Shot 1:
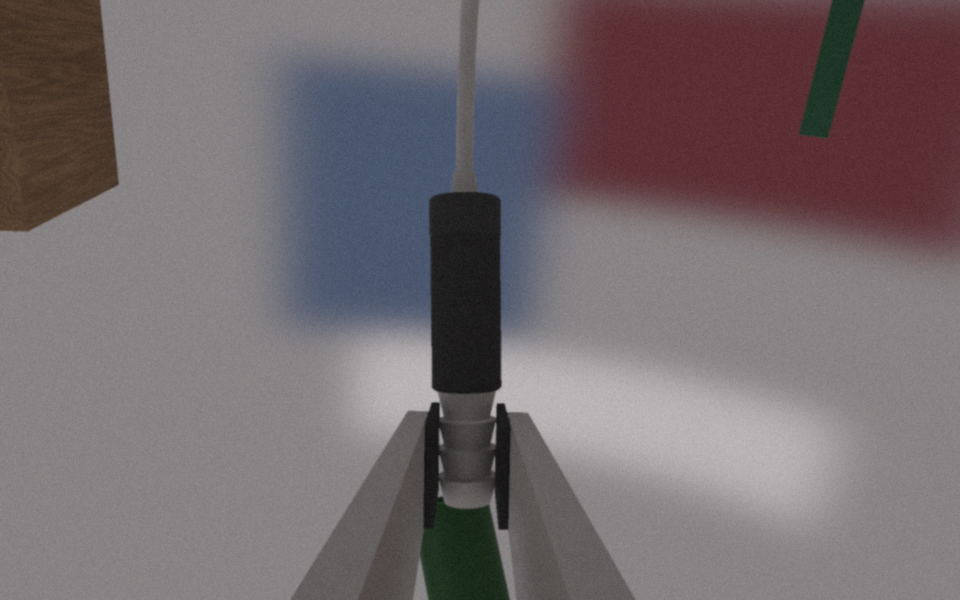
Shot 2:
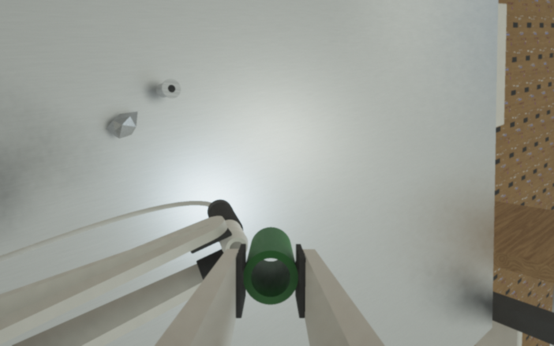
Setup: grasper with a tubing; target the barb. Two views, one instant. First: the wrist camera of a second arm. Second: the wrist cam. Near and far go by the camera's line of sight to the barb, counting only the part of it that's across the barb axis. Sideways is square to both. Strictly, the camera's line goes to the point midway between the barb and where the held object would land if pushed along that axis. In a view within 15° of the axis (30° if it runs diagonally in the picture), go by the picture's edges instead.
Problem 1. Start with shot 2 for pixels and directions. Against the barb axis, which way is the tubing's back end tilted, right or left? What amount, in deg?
left, 9°
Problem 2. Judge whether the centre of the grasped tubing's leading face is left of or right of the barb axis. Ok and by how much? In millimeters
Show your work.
Leading end at (270, 247), barb at (236, 248)
Gap along the axis ≈ 3.7 mm
Pushed straight on, it lands at (269, 244)
Its miss has a component of 29.8 px right
Scale that way ≈ 2.11 px/mm
Offset = 29.8 / 2.11 = 14.1 mm
Final answer: right, 14.1 mm
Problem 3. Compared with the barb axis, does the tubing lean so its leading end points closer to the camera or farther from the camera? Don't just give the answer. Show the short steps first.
Leading end at (270, 247)
30 mm back along its center line: (270, 265)
If it were straight, that would be at (289, 273)
The difference has a component of 15.7 px closer to the camera
At about 2.27 px/mm, that's 15.7 / 2.27 = 6.9 mm
Its back end leans asin(6.9 / 30) = 13° that way, so its leading end points farther from the camera
Final answer: farther
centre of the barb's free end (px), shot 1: (467, 501)
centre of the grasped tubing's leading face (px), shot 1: (448, 497)
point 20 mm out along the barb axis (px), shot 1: (468, 589)
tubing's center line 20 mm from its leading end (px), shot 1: (465, 580)
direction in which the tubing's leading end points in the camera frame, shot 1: [-0.22, -0.96, 0.19]
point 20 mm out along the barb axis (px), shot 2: (244, 265)
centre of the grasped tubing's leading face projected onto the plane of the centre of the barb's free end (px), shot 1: (448, 482)
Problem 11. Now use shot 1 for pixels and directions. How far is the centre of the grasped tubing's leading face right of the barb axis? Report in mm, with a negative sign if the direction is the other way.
-4.6
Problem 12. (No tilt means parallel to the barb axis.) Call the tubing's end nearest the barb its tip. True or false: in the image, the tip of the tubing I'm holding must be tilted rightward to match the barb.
True
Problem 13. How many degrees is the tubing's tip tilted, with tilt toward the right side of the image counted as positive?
-12°
